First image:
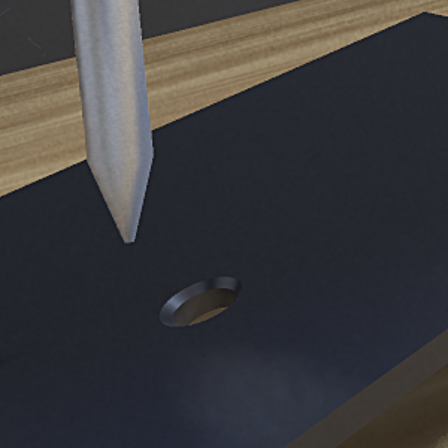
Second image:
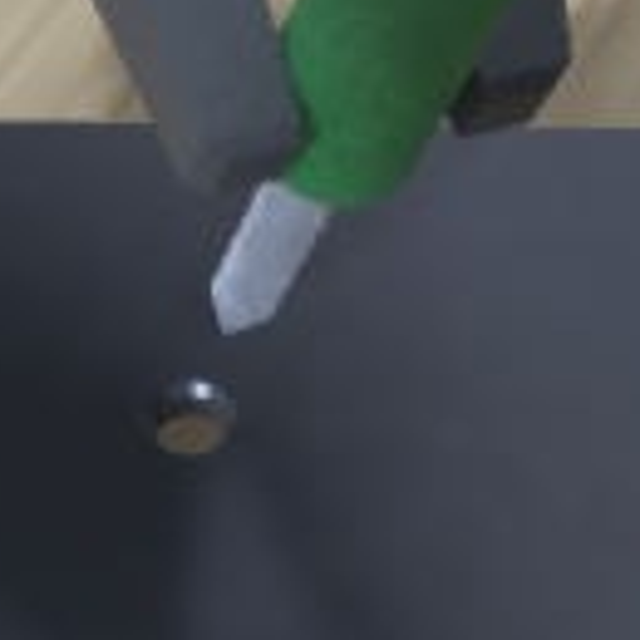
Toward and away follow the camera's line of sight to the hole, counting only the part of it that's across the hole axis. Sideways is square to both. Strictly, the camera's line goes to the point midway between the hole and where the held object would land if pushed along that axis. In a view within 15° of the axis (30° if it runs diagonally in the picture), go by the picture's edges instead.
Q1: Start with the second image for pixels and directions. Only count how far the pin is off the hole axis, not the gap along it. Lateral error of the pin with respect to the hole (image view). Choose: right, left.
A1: Right
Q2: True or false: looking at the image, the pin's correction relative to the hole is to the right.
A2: False
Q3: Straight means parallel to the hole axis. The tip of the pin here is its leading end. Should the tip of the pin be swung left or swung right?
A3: It should be swung right.
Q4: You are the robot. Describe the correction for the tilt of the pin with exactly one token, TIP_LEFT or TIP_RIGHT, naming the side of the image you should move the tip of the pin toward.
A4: TIP_RIGHT
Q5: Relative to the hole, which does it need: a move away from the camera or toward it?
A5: toward
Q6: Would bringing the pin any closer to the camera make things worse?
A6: No
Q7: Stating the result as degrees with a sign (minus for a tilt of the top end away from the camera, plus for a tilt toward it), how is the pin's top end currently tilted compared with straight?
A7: +20.8°
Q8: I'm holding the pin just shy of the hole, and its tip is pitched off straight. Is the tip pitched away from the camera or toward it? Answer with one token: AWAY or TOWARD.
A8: AWAY
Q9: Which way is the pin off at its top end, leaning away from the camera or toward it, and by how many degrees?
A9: Toward the camera, 20.8°
